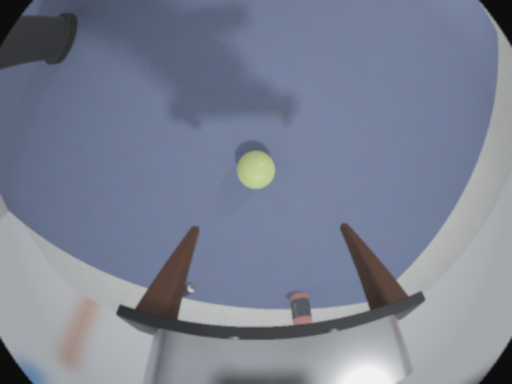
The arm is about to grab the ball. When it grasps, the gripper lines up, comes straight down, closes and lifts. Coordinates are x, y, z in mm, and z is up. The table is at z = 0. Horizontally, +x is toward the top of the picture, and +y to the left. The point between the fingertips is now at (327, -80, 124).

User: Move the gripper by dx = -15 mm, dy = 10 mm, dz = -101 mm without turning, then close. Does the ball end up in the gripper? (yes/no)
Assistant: yes
